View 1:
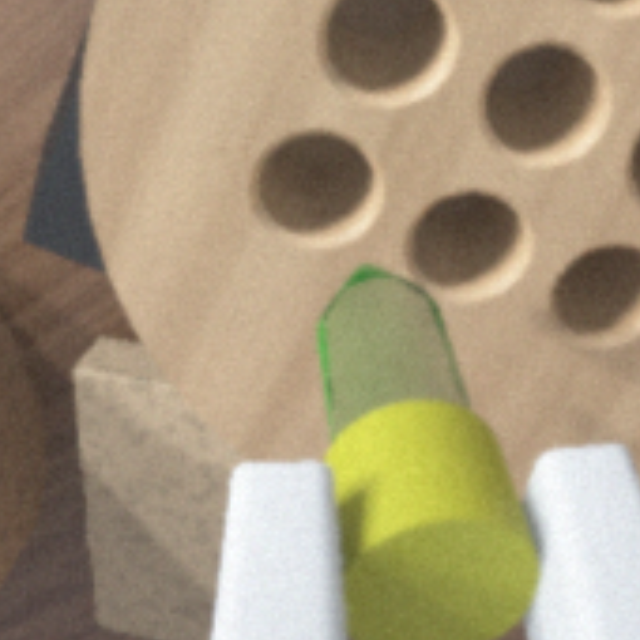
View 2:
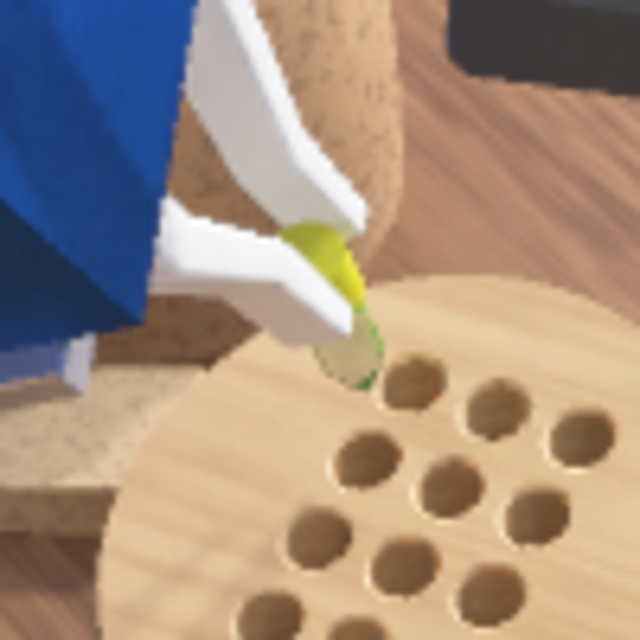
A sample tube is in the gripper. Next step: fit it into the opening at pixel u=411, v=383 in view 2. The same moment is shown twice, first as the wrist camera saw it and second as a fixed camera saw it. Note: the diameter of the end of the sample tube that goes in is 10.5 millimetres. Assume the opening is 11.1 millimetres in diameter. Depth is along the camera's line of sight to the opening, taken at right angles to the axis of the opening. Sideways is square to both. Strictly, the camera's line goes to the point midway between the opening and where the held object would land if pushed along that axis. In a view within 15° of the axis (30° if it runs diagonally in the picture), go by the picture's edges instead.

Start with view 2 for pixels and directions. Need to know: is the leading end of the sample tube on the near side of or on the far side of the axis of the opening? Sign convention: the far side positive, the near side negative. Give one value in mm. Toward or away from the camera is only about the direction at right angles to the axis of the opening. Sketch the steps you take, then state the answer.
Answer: View 2: tip at (366, 385), opening at (411, 383)
View 1: tip at (367, 275), opening at (316, 190)
Let g be the gap along the axis, d the offset away from view 2's camera, and s the offset to the right in view 2
s ≈ -6.7 mm
In view 2 it looks 2.6 mm out along the axis: 0.62 g + 0.79 d + 0.01 s = 2.6
In view 1 it looks 4.6 mm across the axis (right is positive): -0.9 d - 0.43 s = 4.6
Solving: g = 6.7 mm, d = -1.9 mm
Final answer: -1.9
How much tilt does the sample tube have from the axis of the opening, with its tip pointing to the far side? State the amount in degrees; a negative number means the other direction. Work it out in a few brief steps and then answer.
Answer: Tip at (366, 385)
30 mm back along its center line: (320, 288)
If it were straight, that would be at (317, 276)
The difference has a component of 12.3 px to the near side
At about 4.94 px/mm, that's 12.3 / 4.94 = 2.5 mm
Its back end leans asin(2.5 / 30) = 5° that way, so its tip points to the far side
Final answer: 5
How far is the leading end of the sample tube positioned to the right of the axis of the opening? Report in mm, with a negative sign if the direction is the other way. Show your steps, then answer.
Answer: Tip at (366, 385), opening at (411, 383)
Gap along the axis ≈ 6.7 mm
Pushed straight in, it lands at (377, 408)
Its miss has a component of 41.0 px left
Scale that way ≈ 6.11 px/mm
Offset = 41.0 / 6.11 = 6.7 mm
Final answer: -6.7
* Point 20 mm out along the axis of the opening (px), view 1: (315, 307)
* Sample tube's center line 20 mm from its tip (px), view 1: (397, 407)
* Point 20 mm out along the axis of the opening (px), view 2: (380, 312)
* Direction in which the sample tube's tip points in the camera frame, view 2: [0.09, 0.47, 0.88]
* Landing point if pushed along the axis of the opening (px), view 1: (364, 239)
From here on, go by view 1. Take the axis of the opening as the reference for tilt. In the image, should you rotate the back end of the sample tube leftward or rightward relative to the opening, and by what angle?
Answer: Leftward, 5°
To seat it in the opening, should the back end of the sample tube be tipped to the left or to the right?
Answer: left
